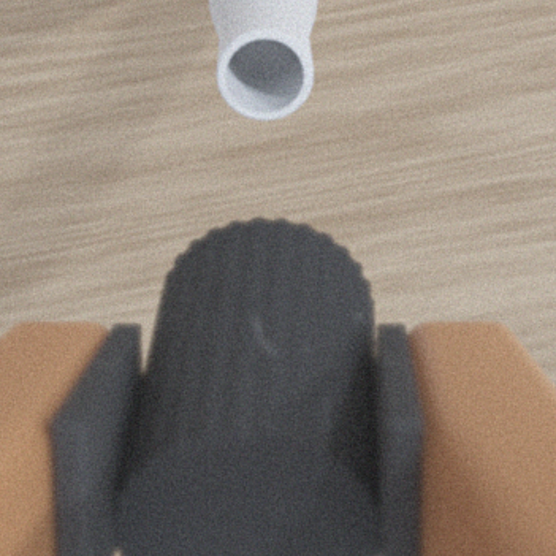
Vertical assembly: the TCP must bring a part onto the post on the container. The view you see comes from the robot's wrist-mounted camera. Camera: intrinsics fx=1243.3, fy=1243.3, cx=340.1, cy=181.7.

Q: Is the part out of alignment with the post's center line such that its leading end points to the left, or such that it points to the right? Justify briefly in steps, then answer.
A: Leading end at (267, 308)
20 mm back along its center line: (254, 459)
If it were straight, that would be at (270, 443)
The difference has a component of 16.3 px to the left
At about 13.08 px/mm, that's 16.3 / 13.08 = 1.2 mm
Its back end leans asin(1.2 / 20) = 3° that way, so its leading end points to the right
Answer: right

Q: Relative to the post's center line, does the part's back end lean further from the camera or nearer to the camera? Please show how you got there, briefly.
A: If it were straight, the part would be seen about 31° from end-on
It's seen about 35° from end-on
Its back end leans 35 - 31 = 4° further from the camera, so its leading end points nearer to the camera
Answer: further

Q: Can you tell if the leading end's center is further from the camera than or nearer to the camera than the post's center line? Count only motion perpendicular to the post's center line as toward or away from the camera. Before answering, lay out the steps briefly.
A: Leading end at (267, 308), post at (265, 76)
Gap along the axis ≈ 58.5 mm
Pushed straight on, it lands at (263, 81)
Its miss has a component of 5.7 px further from the camera
Scale that way ≈ 7.06 px/mm
Offset = 5.7 / 7.06 = 0.8 mm
Answer: further
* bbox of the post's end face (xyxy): [216, 30, 312, 120]
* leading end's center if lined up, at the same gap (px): (270, 300)
